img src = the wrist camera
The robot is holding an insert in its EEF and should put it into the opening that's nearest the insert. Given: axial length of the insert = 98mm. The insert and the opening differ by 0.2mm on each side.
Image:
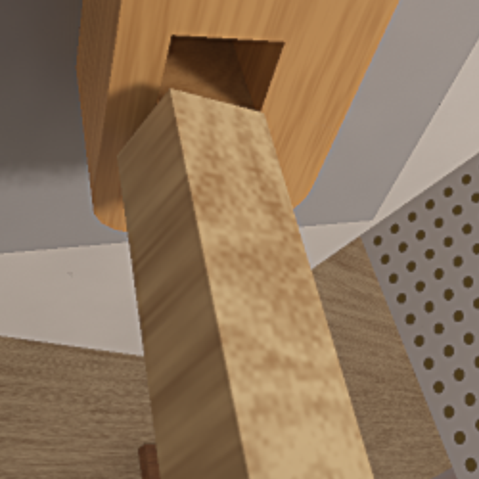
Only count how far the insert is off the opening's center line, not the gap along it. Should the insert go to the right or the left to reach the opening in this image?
The right

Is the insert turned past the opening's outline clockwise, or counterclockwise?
clockwise

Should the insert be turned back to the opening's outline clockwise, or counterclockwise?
counterclockwise

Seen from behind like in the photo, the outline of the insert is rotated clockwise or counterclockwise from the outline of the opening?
clockwise

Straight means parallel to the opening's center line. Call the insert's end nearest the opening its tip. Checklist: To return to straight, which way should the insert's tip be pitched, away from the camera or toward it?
The tip should be pitched 3° away from the camera.

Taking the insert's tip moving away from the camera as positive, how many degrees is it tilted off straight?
-3°

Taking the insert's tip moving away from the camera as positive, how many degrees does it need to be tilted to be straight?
3°

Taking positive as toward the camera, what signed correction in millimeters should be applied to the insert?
+6.4 mm

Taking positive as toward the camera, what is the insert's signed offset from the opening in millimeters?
-6.4 mm
